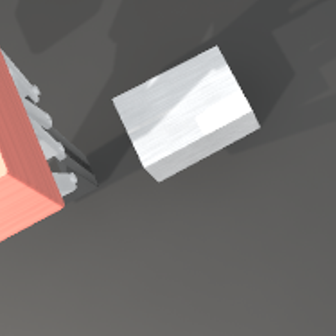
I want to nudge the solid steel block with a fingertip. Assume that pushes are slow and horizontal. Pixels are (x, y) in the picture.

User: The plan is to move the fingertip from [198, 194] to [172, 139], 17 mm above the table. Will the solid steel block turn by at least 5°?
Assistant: Yes.
